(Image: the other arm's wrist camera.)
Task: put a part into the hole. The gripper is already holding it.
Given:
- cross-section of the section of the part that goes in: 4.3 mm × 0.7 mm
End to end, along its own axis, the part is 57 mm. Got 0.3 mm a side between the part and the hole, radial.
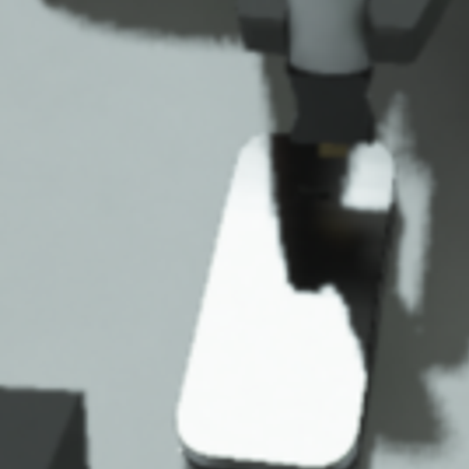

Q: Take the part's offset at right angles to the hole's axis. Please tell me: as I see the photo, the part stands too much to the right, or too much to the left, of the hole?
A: Too much to the right
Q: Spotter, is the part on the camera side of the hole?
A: No
